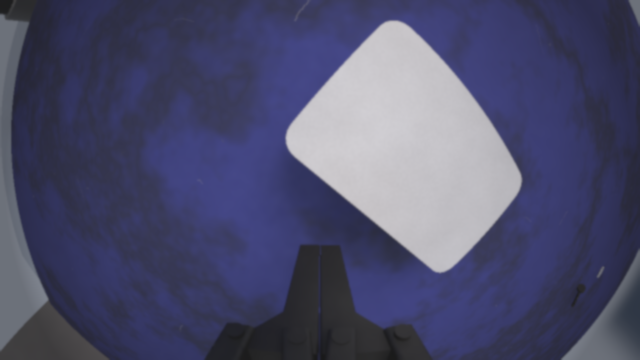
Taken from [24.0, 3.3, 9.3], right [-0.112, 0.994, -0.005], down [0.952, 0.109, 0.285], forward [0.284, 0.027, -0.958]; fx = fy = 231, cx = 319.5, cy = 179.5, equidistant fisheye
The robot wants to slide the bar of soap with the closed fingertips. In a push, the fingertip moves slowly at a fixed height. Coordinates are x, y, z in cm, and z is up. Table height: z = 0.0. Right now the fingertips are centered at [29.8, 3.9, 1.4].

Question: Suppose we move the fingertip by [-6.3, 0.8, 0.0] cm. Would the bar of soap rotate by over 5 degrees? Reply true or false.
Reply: true
